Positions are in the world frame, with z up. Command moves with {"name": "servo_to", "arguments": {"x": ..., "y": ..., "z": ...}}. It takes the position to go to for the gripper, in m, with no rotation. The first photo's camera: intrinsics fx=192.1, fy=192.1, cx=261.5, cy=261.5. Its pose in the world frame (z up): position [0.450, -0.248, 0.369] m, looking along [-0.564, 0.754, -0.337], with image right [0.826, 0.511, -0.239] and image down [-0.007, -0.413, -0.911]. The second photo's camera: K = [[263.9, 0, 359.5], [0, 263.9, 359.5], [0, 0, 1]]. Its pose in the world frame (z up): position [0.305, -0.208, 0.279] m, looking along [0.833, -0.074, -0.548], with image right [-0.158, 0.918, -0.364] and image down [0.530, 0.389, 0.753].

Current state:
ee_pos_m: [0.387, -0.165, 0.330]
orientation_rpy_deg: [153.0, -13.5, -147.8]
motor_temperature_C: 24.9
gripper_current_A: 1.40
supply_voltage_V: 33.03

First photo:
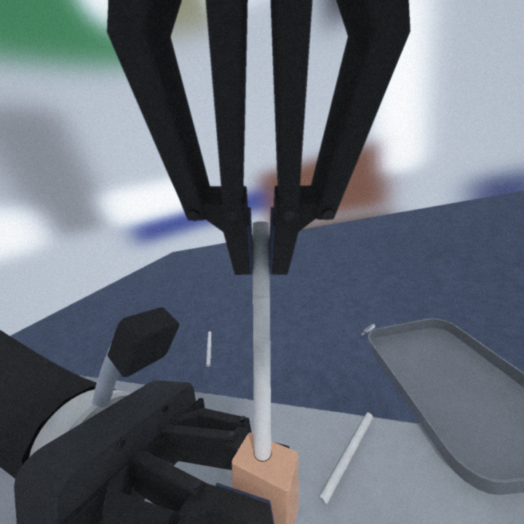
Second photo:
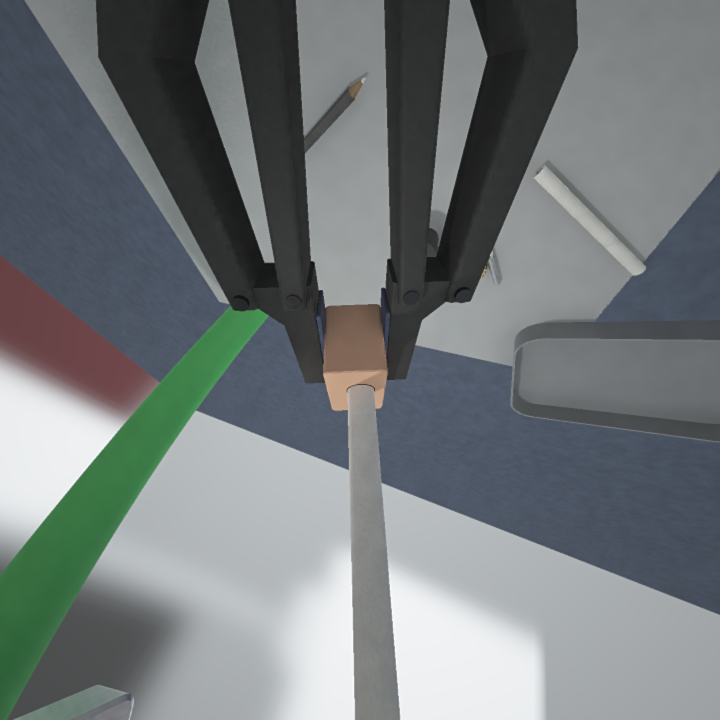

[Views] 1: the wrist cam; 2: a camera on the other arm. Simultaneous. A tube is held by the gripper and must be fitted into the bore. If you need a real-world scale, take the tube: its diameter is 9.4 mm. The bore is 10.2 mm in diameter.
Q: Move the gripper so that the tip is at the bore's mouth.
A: {"name": "servo_to", "arguments": {"x": 0.387, "y": -0.165, "z": 0.330}}
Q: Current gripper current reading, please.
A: 1.40 A
